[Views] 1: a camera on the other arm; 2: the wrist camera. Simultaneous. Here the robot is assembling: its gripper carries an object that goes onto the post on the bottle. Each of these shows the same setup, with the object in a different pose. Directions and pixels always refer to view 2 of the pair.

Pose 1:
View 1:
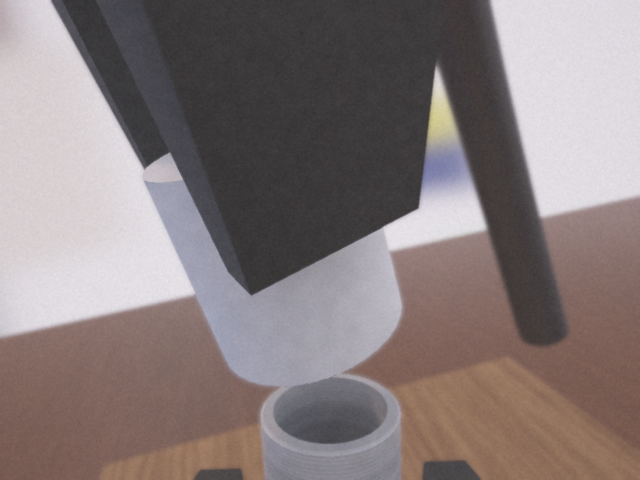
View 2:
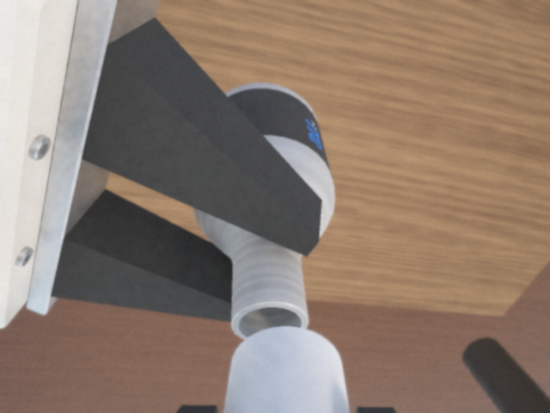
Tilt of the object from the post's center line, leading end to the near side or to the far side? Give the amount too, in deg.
18° to the far side

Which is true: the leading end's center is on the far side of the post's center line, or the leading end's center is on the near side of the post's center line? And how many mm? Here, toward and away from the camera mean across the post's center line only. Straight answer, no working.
0.5 mm to the near side

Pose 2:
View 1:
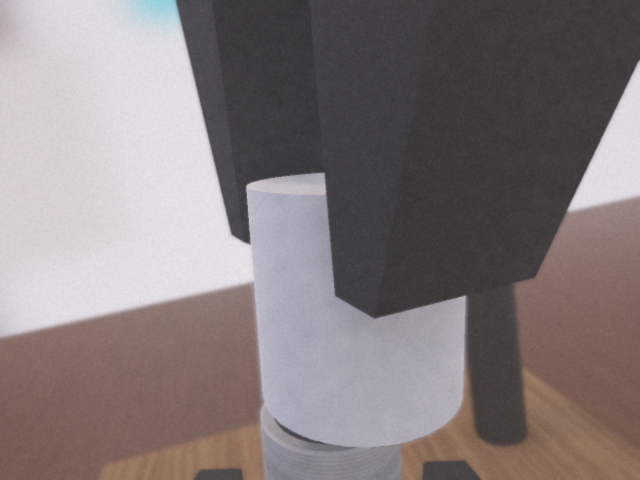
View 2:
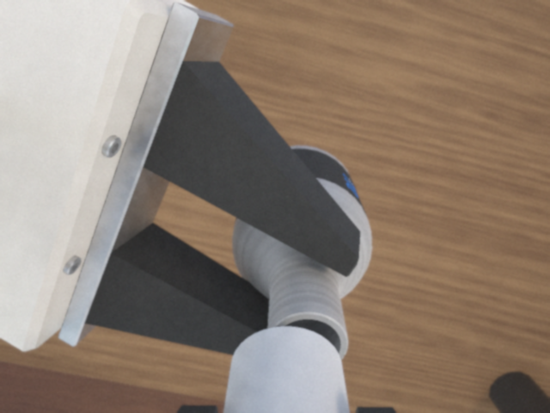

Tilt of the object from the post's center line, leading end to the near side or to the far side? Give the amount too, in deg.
0°

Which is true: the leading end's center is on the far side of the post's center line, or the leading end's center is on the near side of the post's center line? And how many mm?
1.7 mm to the far side

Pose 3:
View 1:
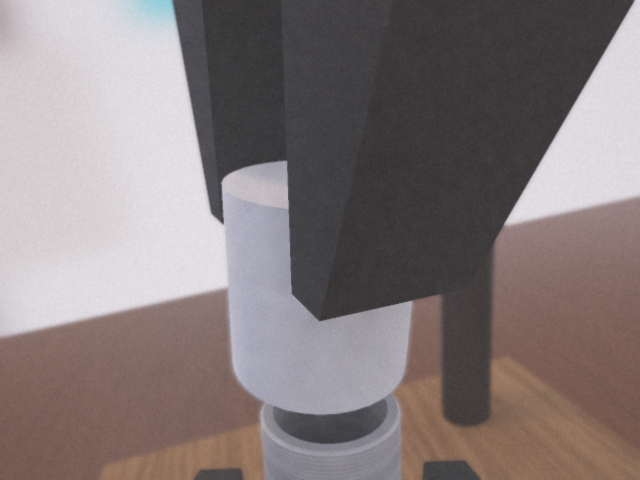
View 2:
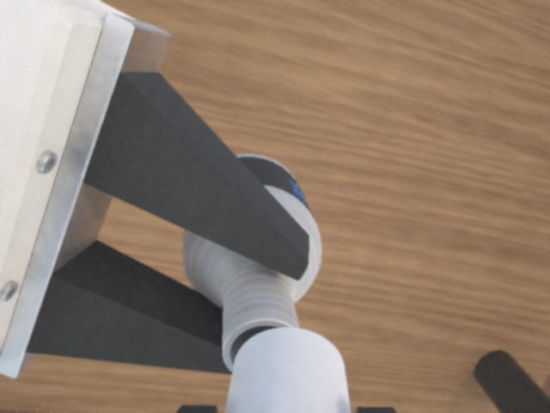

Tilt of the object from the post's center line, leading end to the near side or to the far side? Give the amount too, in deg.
2° to the far side

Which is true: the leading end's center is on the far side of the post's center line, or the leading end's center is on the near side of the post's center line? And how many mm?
1.7 mm to the far side

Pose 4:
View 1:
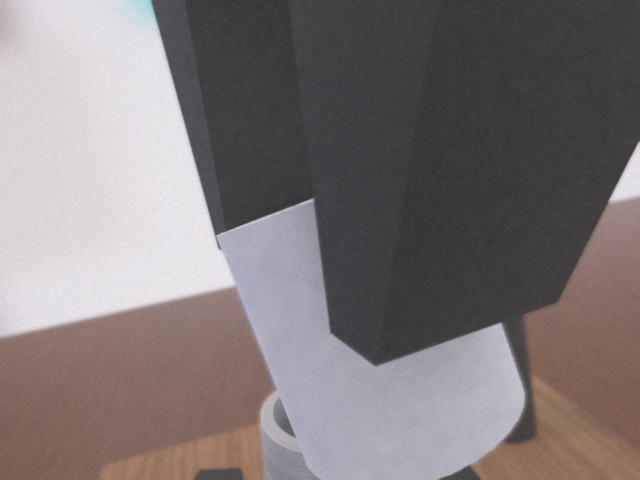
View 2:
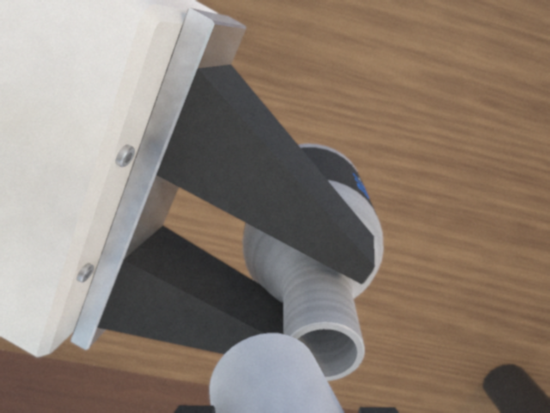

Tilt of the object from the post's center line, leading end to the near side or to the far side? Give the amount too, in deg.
13° to the far side

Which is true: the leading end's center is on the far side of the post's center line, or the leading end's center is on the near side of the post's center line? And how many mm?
2.3 mm to the far side
